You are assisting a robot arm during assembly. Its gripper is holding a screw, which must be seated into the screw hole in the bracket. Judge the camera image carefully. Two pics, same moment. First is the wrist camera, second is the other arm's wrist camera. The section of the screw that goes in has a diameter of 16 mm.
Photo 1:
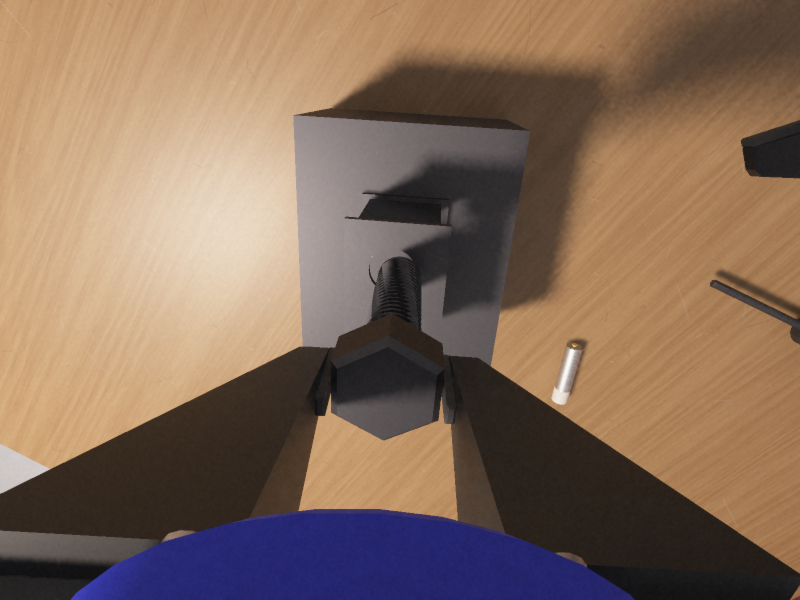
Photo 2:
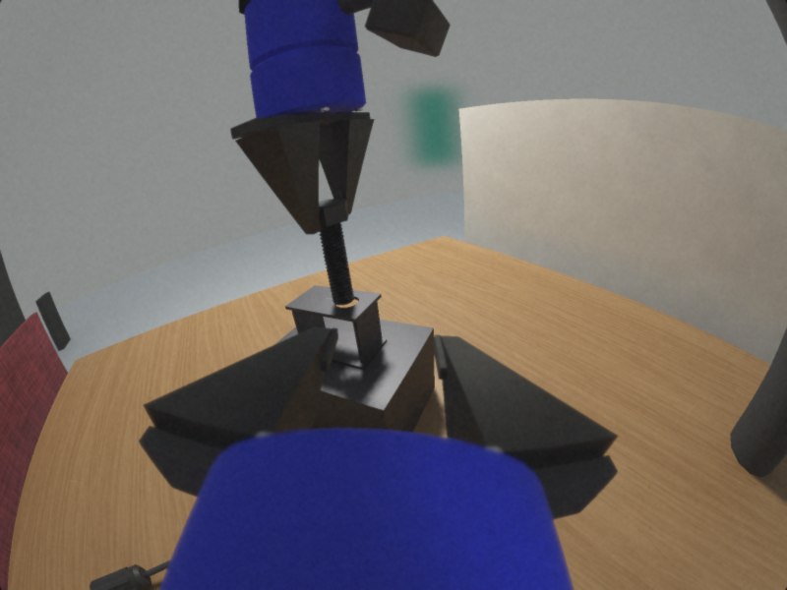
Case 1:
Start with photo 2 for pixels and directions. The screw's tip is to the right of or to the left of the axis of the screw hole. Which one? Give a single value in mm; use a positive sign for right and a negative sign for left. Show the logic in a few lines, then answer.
Tip at x=343, y=300, screw hole at x=347, y=301
Gap along the axis ≈ 2.5 mm
Pushed straight in, it lands at x=344, y=303
Its miss has a component of 3.0 px left
Scale that way ≈ 1.39 px/mm
Offset = 3.0 / 1.39 = 2.2 mm
Answer: -2.2
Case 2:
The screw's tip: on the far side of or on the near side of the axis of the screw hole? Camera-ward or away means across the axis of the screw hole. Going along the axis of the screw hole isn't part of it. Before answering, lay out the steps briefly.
Photo 2: tip at x=343, y=300, screw hole at x=347, y=301
Photo 1: tip at x=399, y=276, screw hole at x=392, y=271
Let g be the gap along the axis, d the offset away from photo 2's camera, and s the offset to the right in photo 2
s ≈ -2.2 mm
In photo 2 it looks 1.3 mm out along the axis: 0.9 g + 0.44 d = 1.3
In photo 1 it looks 3.0 mm across the axis (right is positive): -0.68 d - 0.74 s = 3.0
Solving: g = 2.4 mm, d = -2.0 mm
Answer: near side
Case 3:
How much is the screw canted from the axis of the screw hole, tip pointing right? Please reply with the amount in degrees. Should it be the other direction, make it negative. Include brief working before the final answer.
Tip at x=343, y=300
50 mm back along its center line: x=331, y=233
If it were straight, that would be at x=332, y=232
The difference has a component of 1.3 px left
At about 1.54 px/mm, that's 1.3 / 1.54 = 0.8 mm
Its tail end leans asin(0.8 / 50) = 1° that way, so its tip points right
Answer: 1
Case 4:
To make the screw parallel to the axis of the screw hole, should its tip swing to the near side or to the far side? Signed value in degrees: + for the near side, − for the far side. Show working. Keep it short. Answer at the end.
If it were straight, the screw would be seen about 64° from end-on
It's seen about 62° from end-on
Its tail end leans 64 - 62 = 2° to the near side, so its tip points to the far side
Answer: 2
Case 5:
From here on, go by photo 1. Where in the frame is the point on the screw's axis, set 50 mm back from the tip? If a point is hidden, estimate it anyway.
x=391, y=347
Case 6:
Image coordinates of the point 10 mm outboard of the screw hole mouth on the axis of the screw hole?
x=389, y=282
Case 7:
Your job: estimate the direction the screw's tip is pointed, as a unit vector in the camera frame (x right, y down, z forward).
[0.04, -0.42, 0.91]
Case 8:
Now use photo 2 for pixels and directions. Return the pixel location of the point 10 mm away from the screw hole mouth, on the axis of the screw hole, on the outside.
x=344, y=289
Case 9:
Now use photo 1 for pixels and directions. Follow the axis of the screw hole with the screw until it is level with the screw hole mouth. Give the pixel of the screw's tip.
x=400, y=273
